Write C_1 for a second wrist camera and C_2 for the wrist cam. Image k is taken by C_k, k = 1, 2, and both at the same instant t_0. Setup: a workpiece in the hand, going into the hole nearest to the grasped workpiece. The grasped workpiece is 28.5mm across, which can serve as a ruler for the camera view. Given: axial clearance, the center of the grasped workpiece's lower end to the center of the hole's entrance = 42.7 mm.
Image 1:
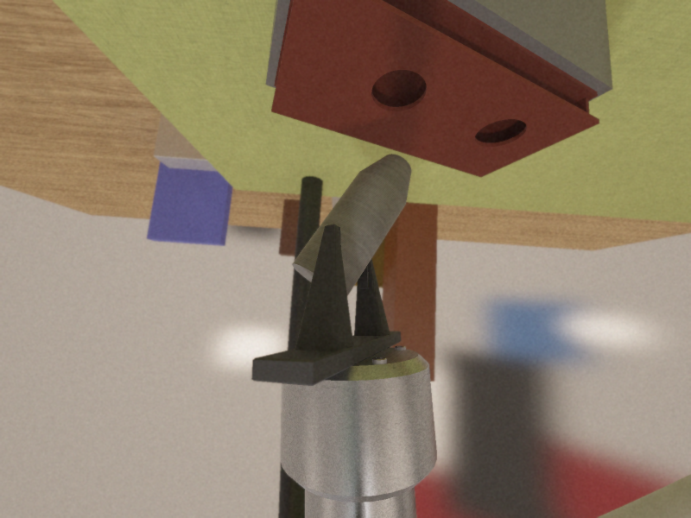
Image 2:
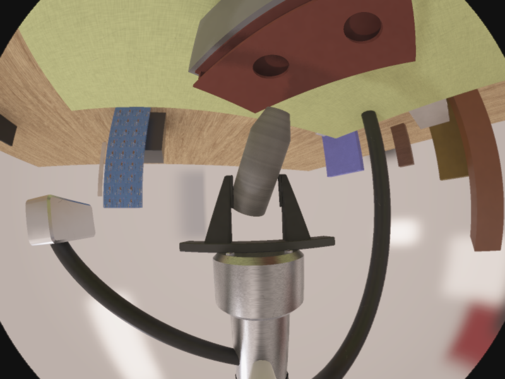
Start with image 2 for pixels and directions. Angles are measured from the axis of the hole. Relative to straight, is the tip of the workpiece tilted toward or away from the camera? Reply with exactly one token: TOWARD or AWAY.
TOWARD
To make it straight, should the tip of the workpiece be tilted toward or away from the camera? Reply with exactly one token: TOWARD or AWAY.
AWAY
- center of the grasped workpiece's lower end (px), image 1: [397, 166]
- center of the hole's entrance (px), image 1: [398, 92]
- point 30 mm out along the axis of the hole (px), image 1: [396, 143]
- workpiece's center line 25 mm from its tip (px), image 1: [372, 202]
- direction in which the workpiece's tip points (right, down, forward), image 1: [0.53, -0.80, 0.27]
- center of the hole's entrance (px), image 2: [271, 67]
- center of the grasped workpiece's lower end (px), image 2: [278, 110]
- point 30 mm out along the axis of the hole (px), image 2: [275, 96]
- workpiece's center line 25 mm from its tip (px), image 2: [267, 144]
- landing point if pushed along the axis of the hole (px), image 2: [272, 67]
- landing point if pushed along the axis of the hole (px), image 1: [400, 93]
